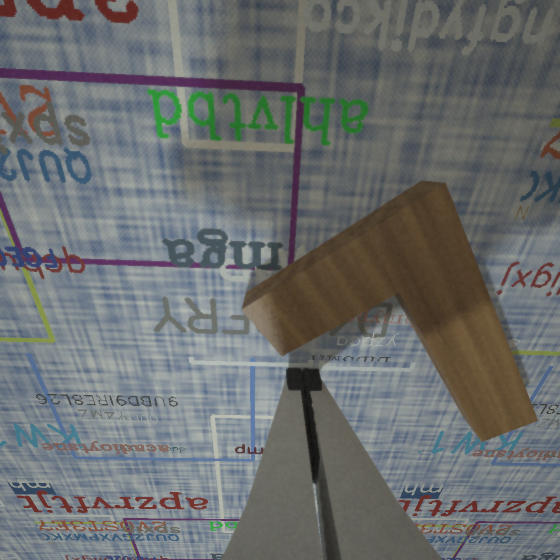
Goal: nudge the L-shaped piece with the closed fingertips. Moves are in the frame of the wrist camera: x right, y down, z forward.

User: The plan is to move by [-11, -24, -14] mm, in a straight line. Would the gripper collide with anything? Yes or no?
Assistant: Yes

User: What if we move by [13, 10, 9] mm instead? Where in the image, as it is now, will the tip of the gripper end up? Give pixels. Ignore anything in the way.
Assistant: [331, 395]

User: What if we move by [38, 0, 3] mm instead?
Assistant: [397, 377]
